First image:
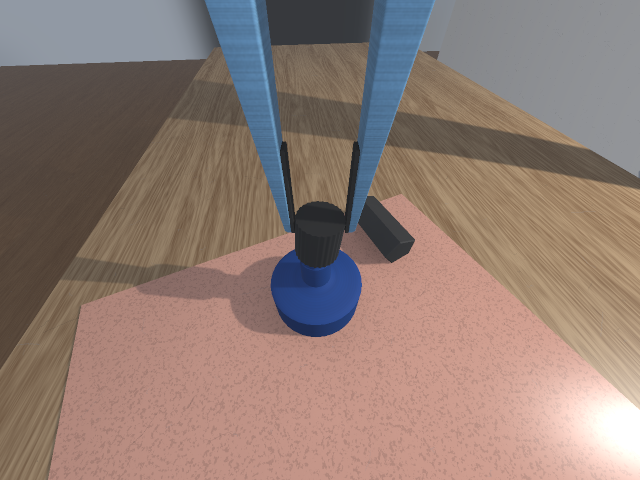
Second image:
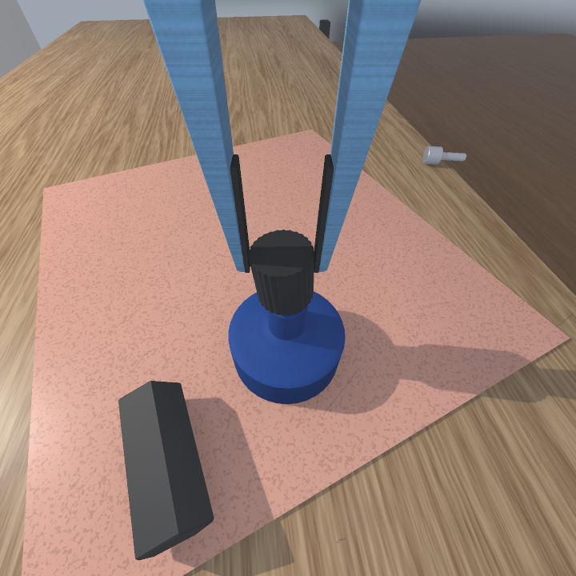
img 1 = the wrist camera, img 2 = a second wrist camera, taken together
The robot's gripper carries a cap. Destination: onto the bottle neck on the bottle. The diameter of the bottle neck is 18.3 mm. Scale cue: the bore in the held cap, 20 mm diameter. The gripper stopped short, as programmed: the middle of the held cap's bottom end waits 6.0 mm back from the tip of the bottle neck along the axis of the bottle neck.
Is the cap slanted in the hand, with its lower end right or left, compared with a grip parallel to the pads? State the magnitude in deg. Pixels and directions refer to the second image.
right, 5 degrees
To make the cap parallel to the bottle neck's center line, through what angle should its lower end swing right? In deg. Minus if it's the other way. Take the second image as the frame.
-5
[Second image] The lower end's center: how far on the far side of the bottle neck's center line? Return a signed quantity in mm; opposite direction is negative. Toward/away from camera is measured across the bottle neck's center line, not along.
-0.1
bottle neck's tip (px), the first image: (315, 256)
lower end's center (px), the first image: (317, 249)
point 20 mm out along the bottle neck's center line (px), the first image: (315, 232)
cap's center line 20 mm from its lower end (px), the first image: (320, 224)
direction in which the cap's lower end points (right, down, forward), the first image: [-0.08, 0.64, 0.76]
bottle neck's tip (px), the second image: (287, 300)
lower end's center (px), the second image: (285, 291)
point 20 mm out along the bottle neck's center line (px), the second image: (288, 269)
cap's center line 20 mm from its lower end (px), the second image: (281, 259)
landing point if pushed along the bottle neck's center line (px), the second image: (285, 300)
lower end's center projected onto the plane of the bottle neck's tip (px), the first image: (317, 256)
